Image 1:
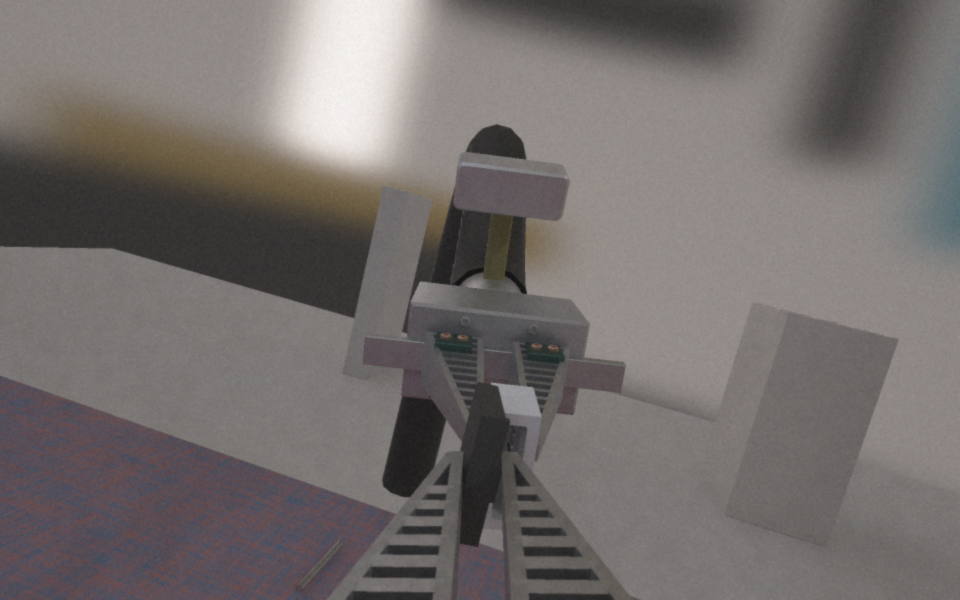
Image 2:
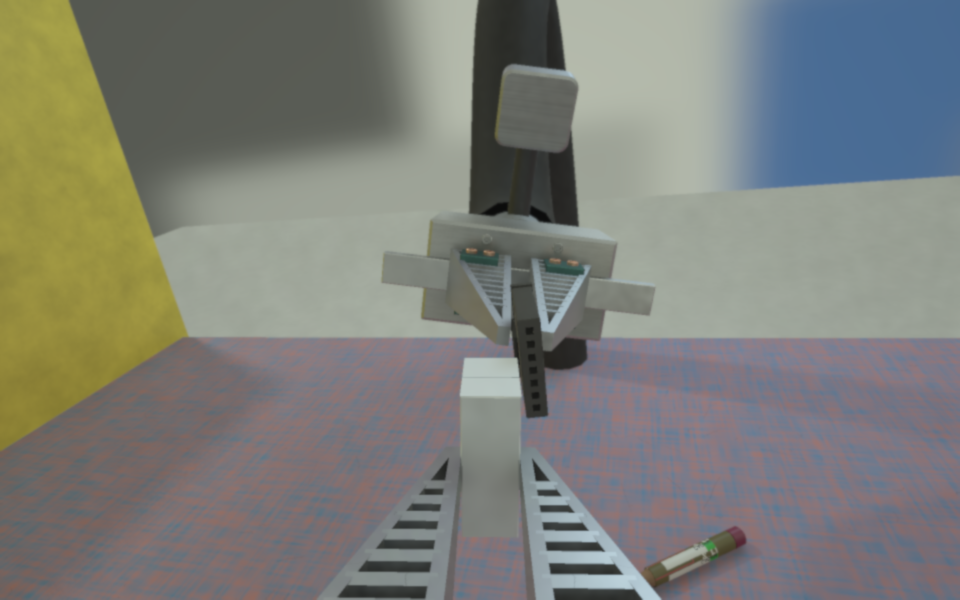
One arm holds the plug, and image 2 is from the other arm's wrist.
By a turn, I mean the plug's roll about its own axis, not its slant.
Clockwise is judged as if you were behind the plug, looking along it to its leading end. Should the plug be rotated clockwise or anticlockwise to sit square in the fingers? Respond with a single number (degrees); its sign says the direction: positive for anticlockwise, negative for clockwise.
13

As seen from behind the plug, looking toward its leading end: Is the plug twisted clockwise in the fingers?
yes

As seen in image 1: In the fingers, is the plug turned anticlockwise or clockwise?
clockwise

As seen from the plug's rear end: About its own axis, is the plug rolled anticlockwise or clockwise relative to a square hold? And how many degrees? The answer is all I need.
clockwise, 13 degrees
